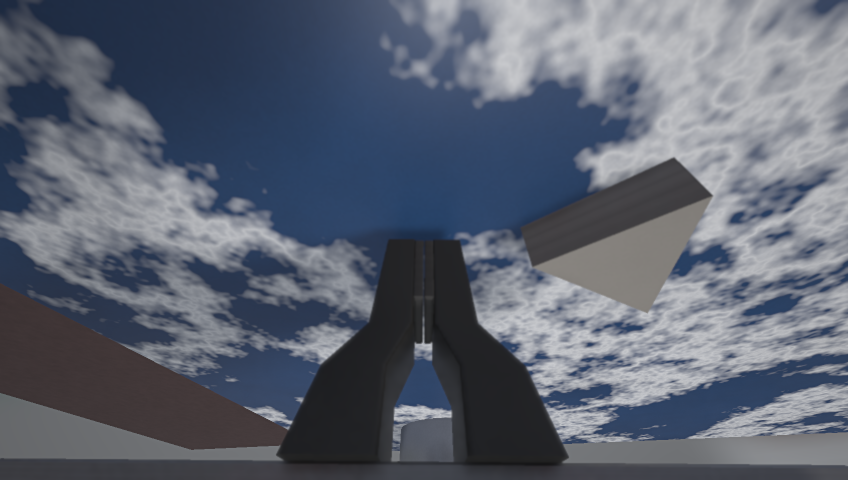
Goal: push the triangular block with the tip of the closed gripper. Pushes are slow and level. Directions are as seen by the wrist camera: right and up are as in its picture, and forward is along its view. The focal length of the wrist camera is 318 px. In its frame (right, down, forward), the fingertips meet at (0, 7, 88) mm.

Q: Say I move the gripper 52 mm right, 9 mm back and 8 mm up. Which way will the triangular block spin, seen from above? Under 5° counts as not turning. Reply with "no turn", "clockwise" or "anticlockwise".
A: clockwise

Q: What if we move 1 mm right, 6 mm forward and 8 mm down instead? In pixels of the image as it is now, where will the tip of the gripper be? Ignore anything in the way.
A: (426, 291)

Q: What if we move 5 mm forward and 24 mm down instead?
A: (423, 345)
